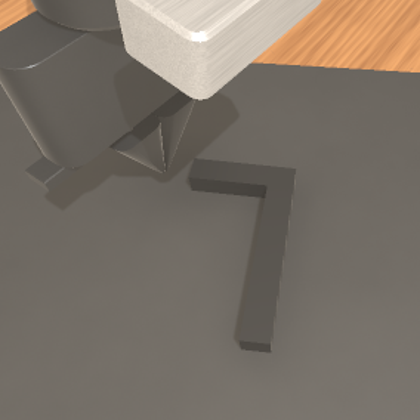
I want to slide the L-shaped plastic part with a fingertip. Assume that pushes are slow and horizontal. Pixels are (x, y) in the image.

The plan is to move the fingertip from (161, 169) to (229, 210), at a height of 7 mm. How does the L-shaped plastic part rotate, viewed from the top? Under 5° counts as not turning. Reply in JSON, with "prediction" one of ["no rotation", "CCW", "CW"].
{"prediction": "no rotation"}
